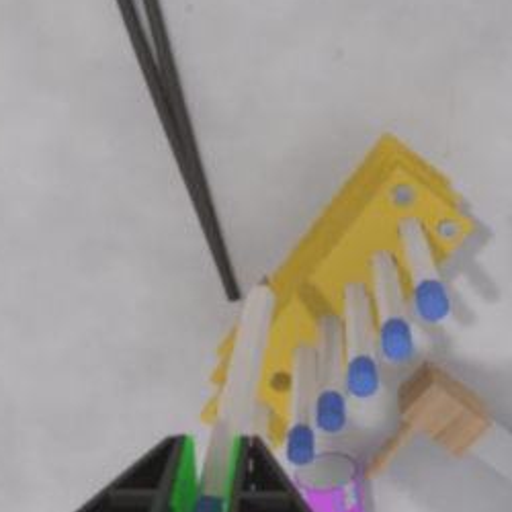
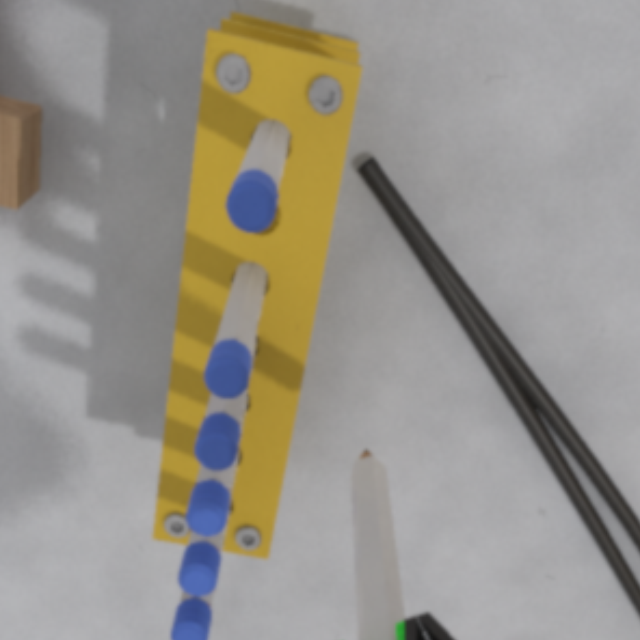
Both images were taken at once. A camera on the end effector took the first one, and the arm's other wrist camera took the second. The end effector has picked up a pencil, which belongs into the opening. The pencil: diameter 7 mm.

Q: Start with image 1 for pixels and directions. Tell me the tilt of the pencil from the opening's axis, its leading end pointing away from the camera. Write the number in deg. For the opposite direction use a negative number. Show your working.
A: If it were straight, the pencil would be seen about 24° from end-on
It's seen about 27° from end-on
Its rear end leans 27 - 24 = 3° away from the camera, so its leading end points towards the camera
So: -3
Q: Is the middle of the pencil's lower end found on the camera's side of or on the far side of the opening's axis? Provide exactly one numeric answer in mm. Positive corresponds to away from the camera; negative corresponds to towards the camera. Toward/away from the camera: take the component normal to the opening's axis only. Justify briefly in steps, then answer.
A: Image 1: leading end at (265, 276), opening at (281, 382)
Image 2: leading end at (366, 450), opening at (260, 214)
Let g be the gap along the axis, d the offset away from image 1's camera, and s the offset to the right in image 1
s ≈ -8.5 mm
In image 1 it looks -27.5 mm out along the axis: 0.52 g + 0.85 d + 0.03 s = -27.5
In image 2 it looks 35.0 mm out along the axis: 0.23 g - 0.8 d + 0.56 s = 35.0
Solving: g = 19.6 mm, d = -44.1 mm
So: -44.1
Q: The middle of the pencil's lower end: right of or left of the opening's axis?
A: left
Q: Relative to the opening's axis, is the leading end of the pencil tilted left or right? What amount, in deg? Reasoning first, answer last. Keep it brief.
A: Leading end at (265, 276)
50 mm back along its center line: (241, 383)
If it were straight, that would be at (249, 371)
The difference has a component of 6.8 px left
At about 4.78 px/mm, that's 6.8 / 4.78 = 1.4 mm
Its rear end leans asin(1.4 / 50) = 2° that way, so its leading end points right
So: right, 2°
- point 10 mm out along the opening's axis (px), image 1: (280, 399)
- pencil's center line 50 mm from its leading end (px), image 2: (376, 567)
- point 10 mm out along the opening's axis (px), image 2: (257, 227)
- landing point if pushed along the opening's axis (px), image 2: (364, 411)
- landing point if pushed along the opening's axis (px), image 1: (270, 249)
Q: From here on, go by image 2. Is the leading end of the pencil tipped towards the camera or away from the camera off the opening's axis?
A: away
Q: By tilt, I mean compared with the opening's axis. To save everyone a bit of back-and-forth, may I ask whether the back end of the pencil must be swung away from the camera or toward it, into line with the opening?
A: Away
